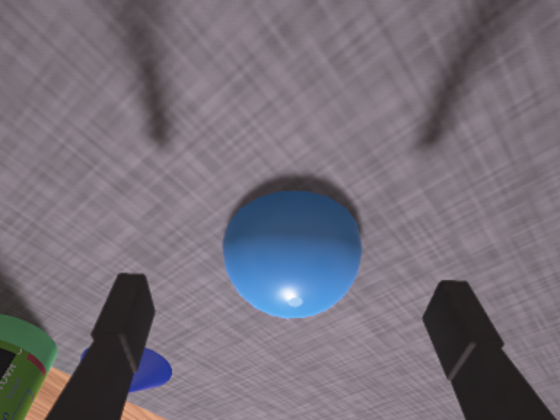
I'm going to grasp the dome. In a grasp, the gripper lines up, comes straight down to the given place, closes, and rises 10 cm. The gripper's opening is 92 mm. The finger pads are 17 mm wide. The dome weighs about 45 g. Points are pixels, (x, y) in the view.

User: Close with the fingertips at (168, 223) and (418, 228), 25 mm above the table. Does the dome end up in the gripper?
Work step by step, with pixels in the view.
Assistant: Way in: clear.
Between the pads: nothing. They close 4 mm short of it.
Answer: No
